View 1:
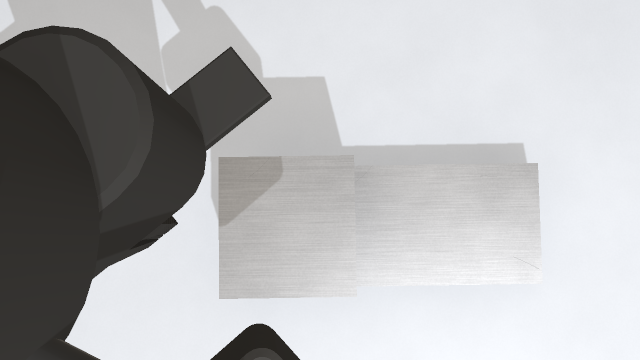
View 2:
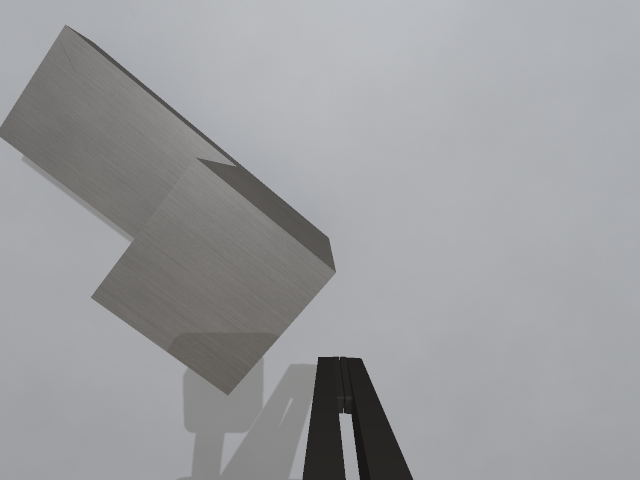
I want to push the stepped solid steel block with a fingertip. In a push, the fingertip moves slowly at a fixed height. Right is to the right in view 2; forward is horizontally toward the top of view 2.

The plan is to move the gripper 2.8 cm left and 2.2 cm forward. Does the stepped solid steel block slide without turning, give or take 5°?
Yes
